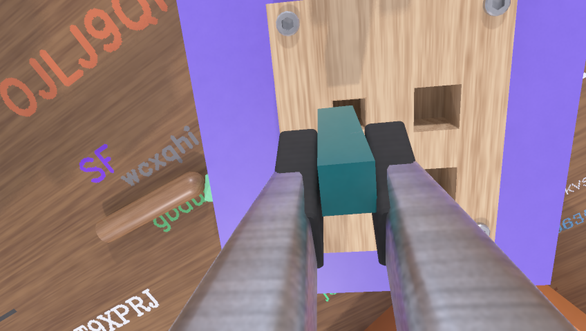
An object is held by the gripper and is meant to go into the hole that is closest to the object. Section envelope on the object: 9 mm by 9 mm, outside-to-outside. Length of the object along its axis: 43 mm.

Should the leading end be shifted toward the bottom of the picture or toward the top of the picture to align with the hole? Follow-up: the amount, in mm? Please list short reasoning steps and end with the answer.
Leading end at (336, 123), hole at (349, 115)
Gap along the axis ≈ 11.3 mm
Pushed straight in, it lands at (334, 114)
Its miss has a component of 1.1 px toward the top of the picture
Scale that way ≈ 3.37 px/mm
Offset = 1.1 / 3.37 = 0.3 mm
Final answer: down, 0.3 mm
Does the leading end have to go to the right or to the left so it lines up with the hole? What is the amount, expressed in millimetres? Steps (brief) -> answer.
Leading end at (336, 123), hole at (349, 115)
Gap along the axis ≈ 11.3 mm
Pushed straight in, it lands at (334, 114)
Its miss has a component of 15.0 px to the left
Scale that way ≈ 3.45 px/mm
Offset = 15.0 / 3.45 = 4.3 mm
Final answer: right, 4.3 mm
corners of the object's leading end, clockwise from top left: (317, 108), (352, 105), (354, 138), (320, 141)
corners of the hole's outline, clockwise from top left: (332, 101), (365, 98), (366, 129), (334, 132)
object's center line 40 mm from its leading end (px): (346, 182)
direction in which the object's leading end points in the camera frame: [0.06, -0.34, 0.94]
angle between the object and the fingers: 19°
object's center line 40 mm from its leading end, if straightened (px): (346, 182)
